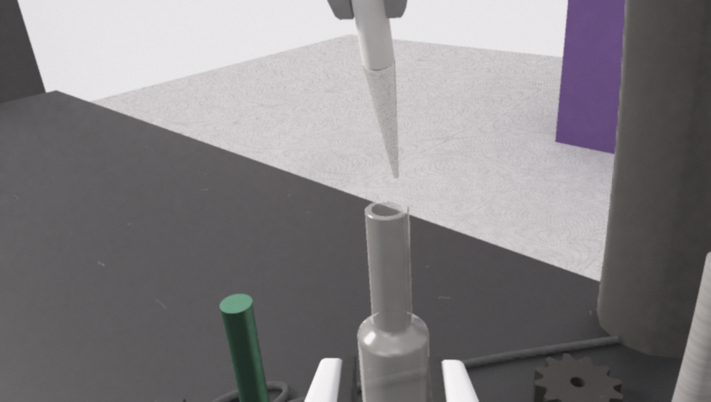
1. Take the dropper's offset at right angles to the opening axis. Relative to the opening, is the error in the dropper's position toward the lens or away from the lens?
Away from the lens
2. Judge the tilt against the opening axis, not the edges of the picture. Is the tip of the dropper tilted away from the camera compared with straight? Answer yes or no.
yes
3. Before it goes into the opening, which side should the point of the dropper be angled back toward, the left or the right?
It should be angled back toward the left.
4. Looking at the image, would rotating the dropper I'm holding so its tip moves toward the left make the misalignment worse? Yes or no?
No
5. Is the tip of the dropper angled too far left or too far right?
Too far right
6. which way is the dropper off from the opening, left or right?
right
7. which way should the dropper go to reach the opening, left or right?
left
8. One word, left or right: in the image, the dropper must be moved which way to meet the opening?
left
